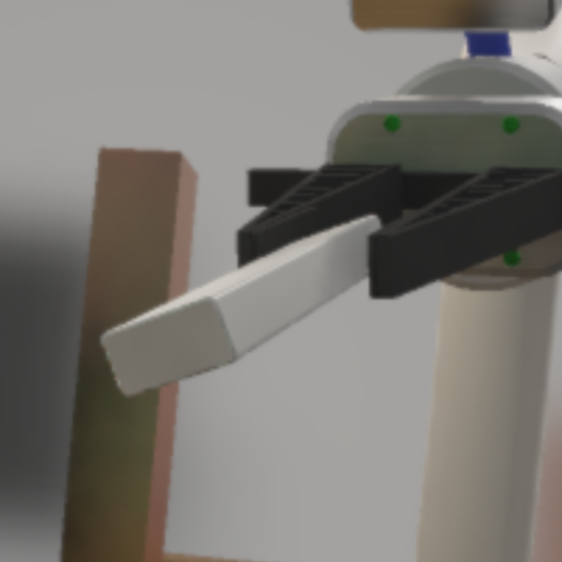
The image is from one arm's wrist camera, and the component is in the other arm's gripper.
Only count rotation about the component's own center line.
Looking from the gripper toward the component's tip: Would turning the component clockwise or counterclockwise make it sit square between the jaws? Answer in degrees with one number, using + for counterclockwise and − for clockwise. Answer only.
20
